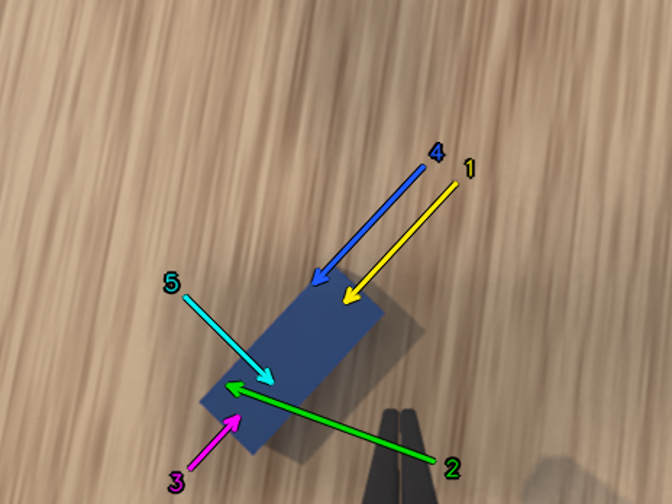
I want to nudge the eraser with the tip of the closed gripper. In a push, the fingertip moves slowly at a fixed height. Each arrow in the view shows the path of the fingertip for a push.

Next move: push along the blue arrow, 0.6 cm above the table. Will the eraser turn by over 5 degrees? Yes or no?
Yes
